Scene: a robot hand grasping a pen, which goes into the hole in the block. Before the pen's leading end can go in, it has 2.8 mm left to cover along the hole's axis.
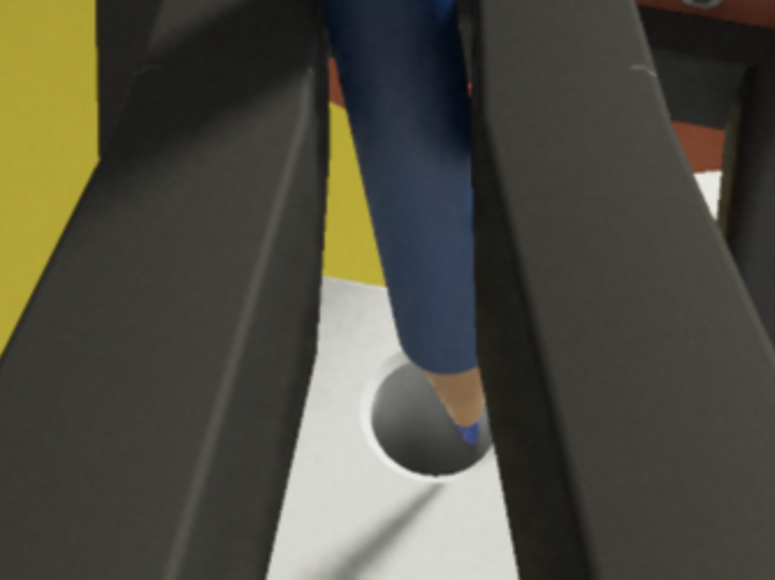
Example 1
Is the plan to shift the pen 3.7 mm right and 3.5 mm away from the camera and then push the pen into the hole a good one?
Not yet. That move goes the wrong way. Tilt the pen's tail end 9° right and 4° away from the camera, pivoting on its leading end. Move the pen 3.7 mm left and 3.5 mm away from the camera. Then push it straight in.

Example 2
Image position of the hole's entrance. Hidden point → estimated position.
(434, 411)

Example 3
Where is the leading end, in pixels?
(471, 439)

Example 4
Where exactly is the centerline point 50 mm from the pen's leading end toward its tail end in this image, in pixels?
(414, 136)

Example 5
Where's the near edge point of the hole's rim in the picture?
(425, 471)

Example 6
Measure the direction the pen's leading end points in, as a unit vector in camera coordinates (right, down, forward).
[0.10, 0.68, 0.73]

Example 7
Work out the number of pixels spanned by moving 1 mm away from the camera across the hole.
9.9

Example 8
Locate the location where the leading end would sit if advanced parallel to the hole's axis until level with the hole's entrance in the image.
(469, 453)

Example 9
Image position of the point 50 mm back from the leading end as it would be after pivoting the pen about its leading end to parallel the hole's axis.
(527, 112)

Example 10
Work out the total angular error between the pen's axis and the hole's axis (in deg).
10°
